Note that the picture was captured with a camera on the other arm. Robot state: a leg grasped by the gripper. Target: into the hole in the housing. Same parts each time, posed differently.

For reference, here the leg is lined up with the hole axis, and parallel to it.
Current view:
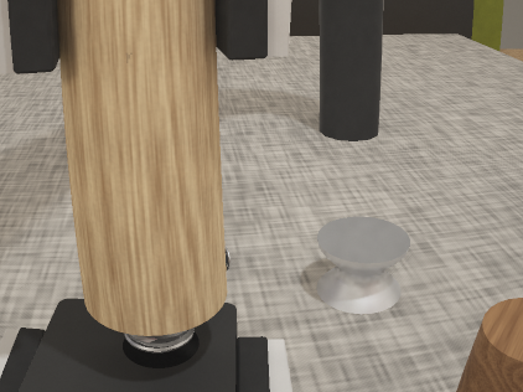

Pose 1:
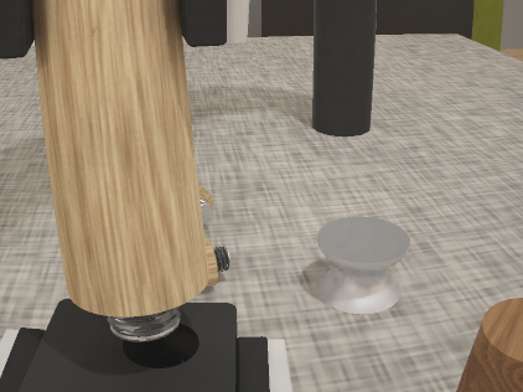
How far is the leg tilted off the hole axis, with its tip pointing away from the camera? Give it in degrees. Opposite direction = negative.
-6
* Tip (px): (145, 324)
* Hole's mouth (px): (160, 343)

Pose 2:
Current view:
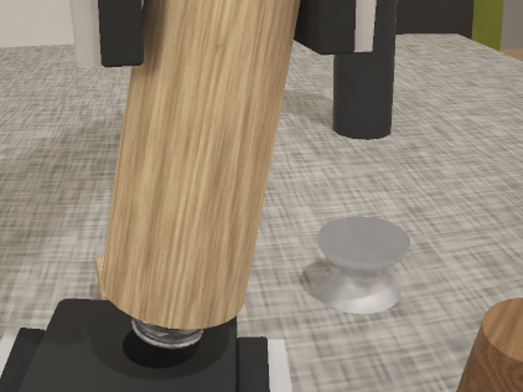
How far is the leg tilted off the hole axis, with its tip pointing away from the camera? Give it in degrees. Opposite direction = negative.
-2
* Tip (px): (166, 328)
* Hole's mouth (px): (160, 343)
